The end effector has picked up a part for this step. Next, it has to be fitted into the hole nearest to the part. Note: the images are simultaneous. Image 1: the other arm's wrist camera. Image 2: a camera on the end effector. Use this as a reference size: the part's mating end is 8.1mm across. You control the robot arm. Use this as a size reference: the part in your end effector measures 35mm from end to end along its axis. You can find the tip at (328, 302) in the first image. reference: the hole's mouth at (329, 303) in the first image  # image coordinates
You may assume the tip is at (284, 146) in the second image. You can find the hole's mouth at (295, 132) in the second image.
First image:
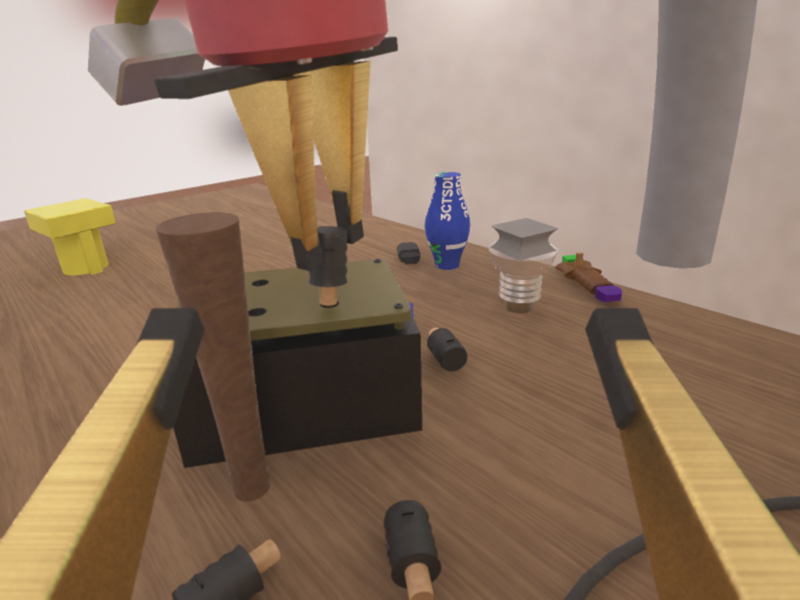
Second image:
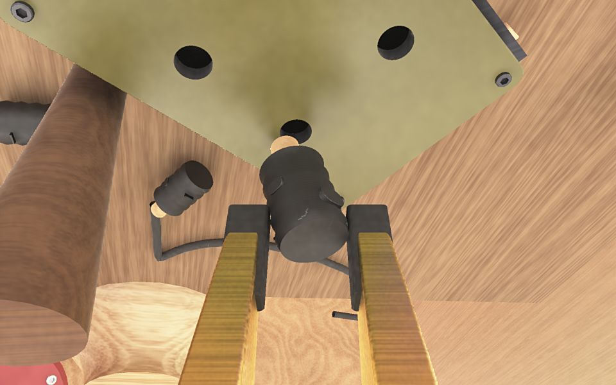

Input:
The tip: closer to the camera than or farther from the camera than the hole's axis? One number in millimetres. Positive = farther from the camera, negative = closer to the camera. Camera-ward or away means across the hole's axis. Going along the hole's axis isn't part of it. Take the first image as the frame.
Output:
-4.4
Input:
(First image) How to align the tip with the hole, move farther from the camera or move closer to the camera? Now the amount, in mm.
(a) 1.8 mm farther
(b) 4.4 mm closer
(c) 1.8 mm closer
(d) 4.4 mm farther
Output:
d
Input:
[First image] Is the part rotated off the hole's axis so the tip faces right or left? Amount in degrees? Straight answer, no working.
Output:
5° left
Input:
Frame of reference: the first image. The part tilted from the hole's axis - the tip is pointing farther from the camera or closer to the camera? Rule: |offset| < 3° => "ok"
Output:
closer
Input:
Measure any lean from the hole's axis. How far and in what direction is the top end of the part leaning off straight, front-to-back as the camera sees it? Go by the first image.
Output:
5° away from the camera
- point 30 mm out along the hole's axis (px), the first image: (323, 244)
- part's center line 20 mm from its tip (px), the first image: (327, 261)
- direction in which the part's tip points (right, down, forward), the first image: [-0.03, 0.95, 0.31]
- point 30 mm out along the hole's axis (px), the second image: (307, 212)
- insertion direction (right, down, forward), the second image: [-0.11, -0.73, 0.67]
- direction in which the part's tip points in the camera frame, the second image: [-0.24, -0.71, 0.66]
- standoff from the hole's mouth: 2.7 mm
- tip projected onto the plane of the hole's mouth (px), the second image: (283, 140)
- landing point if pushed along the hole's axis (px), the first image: (328, 307)
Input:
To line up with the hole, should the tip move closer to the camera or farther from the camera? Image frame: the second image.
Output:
closer
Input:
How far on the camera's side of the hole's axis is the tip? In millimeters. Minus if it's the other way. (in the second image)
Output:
-2.3
